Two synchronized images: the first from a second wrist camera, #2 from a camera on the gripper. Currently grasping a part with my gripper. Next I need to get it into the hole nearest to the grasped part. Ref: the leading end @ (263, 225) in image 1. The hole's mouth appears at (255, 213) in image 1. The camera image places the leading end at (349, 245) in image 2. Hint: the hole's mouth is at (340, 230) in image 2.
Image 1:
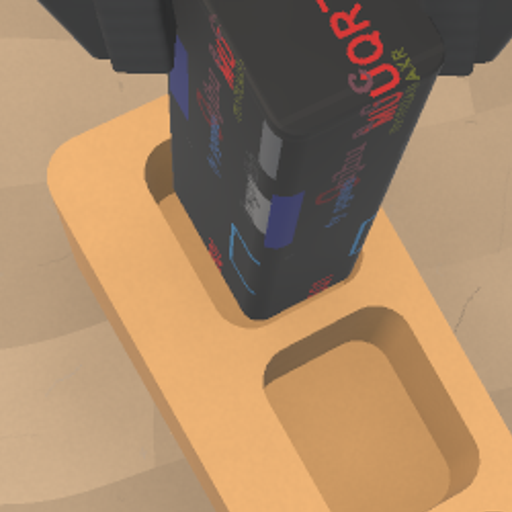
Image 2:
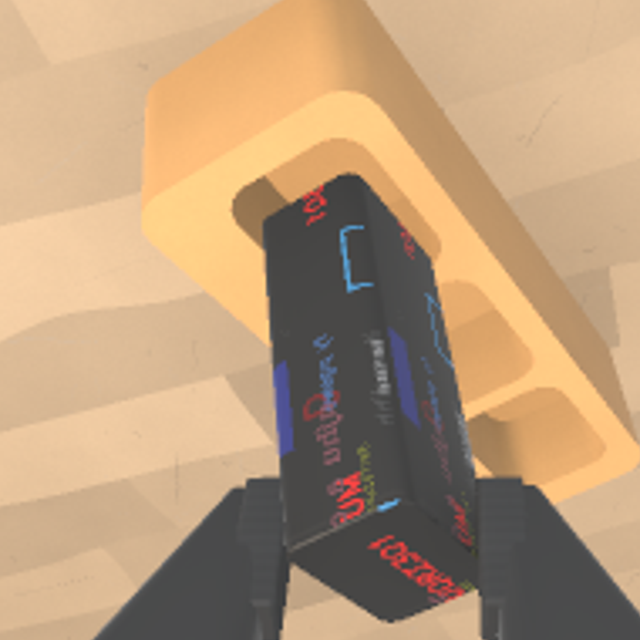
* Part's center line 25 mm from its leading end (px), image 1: (276, 149)
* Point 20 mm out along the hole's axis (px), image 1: (261, 153)
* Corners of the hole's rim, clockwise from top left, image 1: (130, 157), (274, 88), (377, 268), (234, 341)
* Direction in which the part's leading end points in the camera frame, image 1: [-0.15, 0.10, 0.98]
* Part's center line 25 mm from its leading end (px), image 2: (366, 363)
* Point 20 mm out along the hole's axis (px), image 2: (351, 323)
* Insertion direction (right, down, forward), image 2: [-0.15, -0.79, 0.59]
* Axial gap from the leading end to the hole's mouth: 1.1 mm
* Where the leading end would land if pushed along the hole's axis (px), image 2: (349, 240)
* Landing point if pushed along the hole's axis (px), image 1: (263, 228)
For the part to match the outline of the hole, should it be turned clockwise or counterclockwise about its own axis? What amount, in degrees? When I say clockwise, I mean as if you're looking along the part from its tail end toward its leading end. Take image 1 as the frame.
0.0 degrees
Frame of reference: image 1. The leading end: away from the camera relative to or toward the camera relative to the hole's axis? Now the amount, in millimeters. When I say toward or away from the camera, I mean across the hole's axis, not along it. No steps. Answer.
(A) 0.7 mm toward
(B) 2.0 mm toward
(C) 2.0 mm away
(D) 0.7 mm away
B
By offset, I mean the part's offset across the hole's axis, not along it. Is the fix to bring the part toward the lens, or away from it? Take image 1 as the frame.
Away from the lens, 2.0 mm.
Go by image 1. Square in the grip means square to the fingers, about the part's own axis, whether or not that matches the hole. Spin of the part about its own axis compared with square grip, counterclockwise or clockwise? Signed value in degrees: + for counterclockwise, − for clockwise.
30.0
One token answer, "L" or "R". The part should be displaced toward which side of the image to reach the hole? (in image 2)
L
